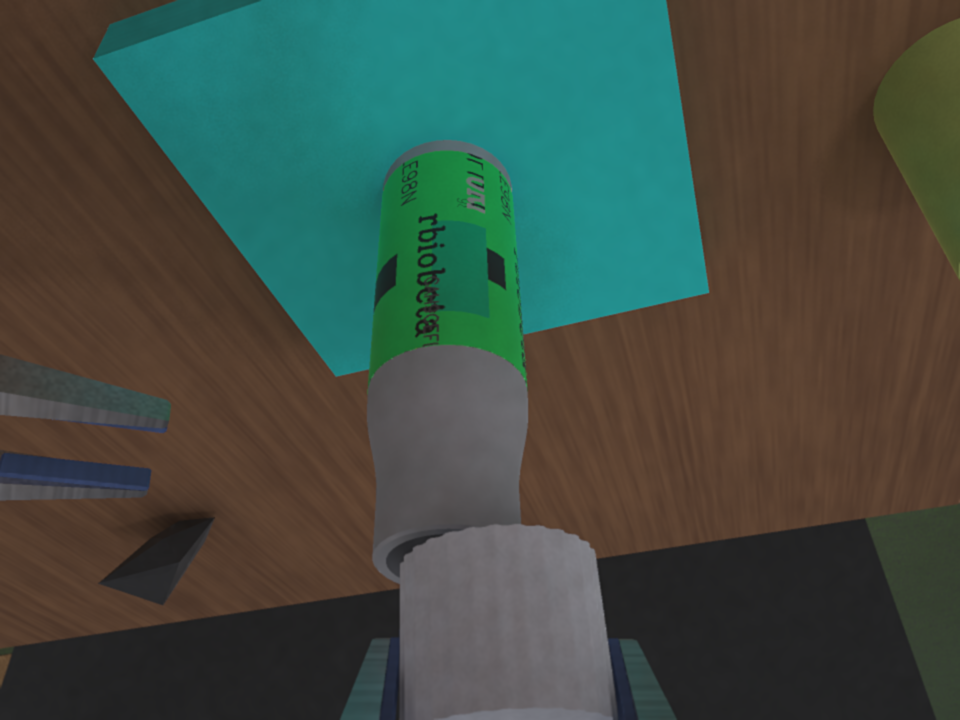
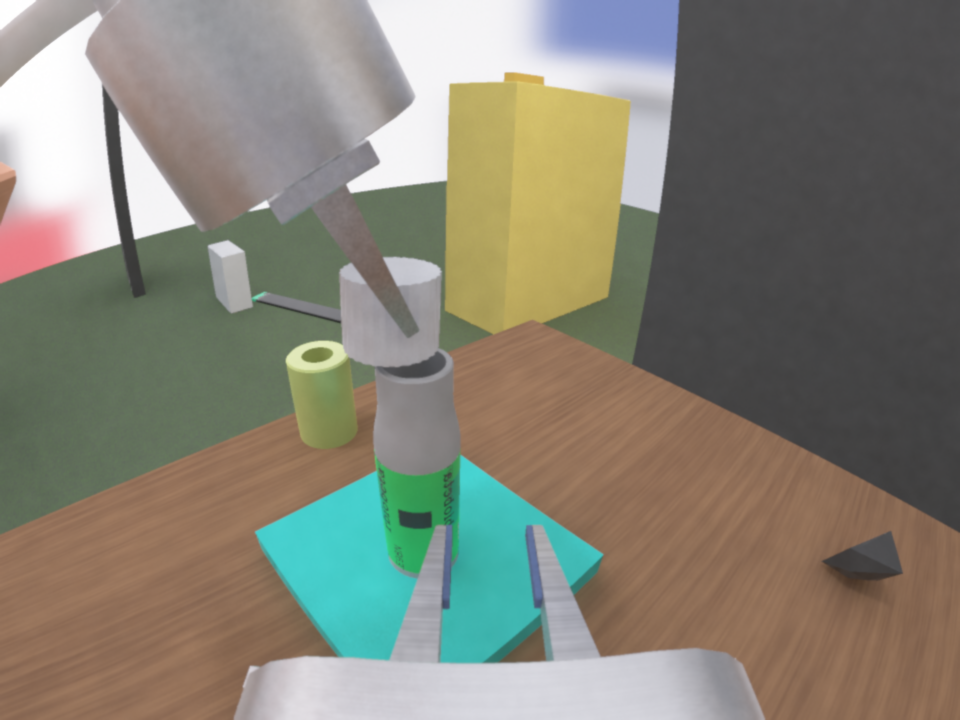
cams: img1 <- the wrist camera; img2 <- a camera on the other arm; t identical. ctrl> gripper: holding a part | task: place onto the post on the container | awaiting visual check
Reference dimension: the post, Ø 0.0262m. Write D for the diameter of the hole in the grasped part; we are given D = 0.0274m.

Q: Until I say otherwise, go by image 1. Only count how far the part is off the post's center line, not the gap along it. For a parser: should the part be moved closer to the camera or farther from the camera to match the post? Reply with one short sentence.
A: It should be moved farther from the camera.
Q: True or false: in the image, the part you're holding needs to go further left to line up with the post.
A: True
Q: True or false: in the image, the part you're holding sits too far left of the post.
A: False
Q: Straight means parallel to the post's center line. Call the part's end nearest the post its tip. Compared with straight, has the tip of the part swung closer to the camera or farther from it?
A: closer
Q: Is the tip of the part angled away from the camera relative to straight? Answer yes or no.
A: no
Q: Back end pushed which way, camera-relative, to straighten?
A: Toward the camera.
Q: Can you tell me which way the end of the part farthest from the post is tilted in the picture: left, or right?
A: Right
